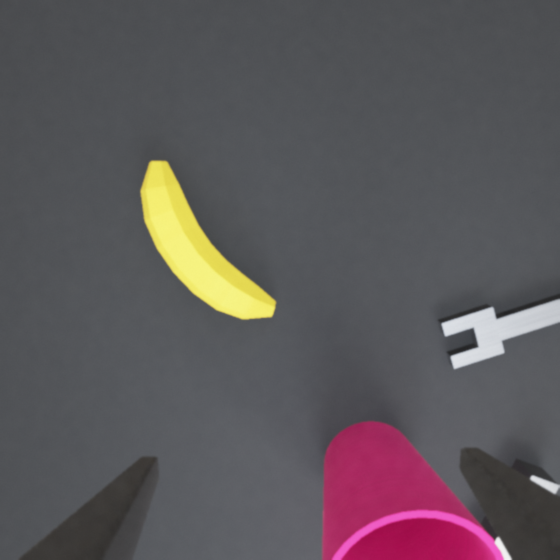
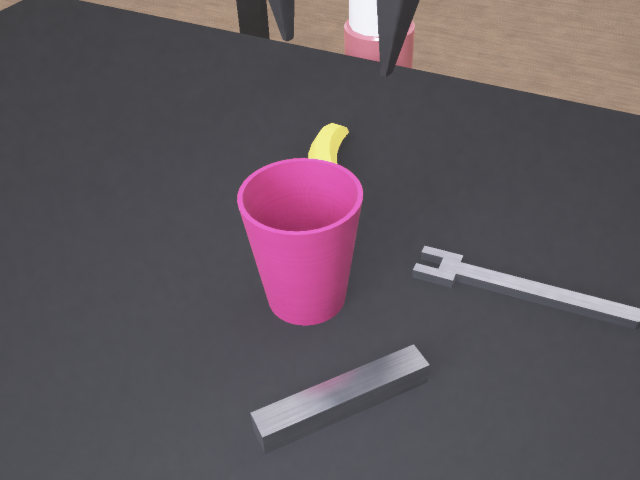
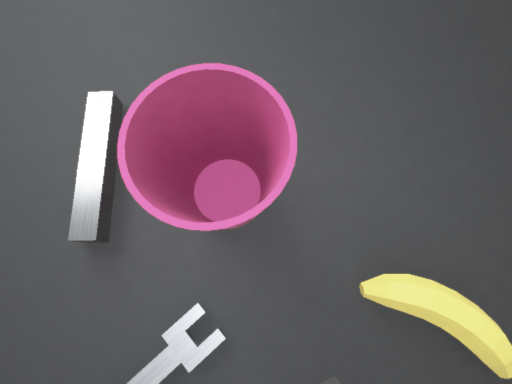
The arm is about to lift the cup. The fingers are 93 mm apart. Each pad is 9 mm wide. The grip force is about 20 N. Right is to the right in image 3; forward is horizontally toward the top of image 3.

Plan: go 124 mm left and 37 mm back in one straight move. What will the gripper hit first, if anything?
Nothing
